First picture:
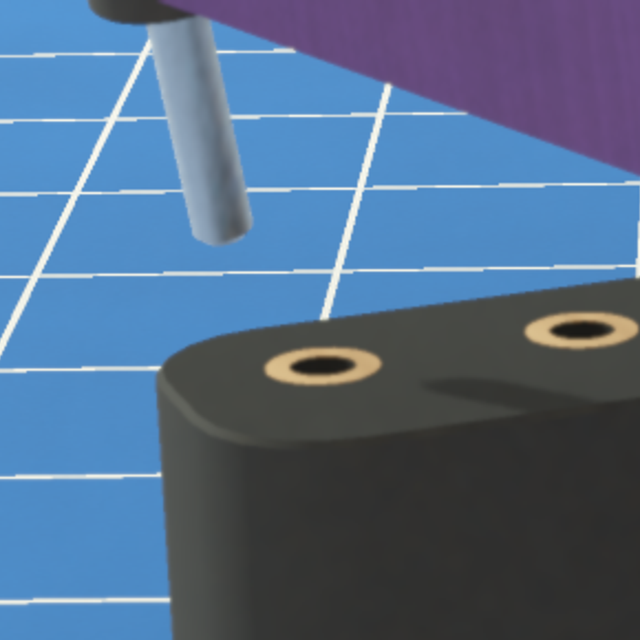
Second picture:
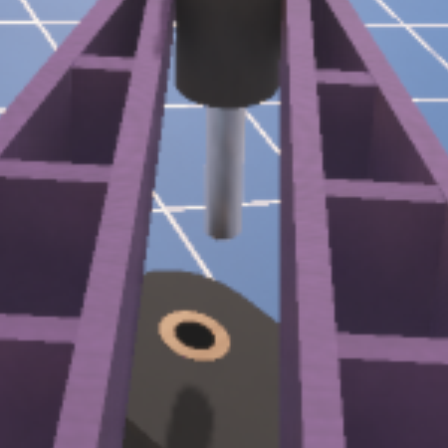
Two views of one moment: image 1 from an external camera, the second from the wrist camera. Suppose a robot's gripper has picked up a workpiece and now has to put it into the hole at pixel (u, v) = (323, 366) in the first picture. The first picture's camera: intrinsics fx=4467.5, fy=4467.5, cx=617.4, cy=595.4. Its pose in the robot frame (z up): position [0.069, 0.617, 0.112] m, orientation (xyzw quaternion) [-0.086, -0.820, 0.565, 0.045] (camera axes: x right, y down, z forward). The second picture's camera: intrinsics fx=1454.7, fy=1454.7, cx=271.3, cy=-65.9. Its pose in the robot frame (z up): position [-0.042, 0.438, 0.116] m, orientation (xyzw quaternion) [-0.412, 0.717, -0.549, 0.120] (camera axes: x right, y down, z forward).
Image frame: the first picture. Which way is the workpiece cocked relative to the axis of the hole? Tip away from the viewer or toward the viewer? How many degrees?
Away, 11.8 deg
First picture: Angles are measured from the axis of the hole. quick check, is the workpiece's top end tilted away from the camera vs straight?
no
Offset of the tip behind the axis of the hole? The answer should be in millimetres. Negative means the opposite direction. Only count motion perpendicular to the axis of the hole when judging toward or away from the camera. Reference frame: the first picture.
+4.9
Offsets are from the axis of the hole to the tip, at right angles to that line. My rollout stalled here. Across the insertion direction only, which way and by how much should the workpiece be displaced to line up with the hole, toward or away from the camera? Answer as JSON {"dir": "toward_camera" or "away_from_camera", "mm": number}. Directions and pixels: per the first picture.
{"dir": "toward_camera", "mm": 4.9}
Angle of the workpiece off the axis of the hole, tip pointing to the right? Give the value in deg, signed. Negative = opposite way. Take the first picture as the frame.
+7.9
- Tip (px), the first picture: (224, 235)
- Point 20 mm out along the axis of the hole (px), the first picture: (307, 65)
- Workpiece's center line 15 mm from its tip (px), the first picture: (179, 29)
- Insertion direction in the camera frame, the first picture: [0.02, 0.93, 0.36]
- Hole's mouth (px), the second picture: (194, 335)
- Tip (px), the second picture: (222, 233)
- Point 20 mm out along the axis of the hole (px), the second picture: (248, 174)
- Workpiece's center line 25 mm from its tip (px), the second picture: (228, 20)
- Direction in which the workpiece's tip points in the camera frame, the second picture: [-0.04, 0.92, 0.39]
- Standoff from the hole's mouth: 7.7 mm
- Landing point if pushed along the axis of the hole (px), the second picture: (203, 291)
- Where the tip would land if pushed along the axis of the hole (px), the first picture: (231, 348)
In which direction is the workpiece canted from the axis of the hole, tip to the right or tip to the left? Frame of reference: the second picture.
Right
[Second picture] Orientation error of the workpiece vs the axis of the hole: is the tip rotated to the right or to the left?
Right
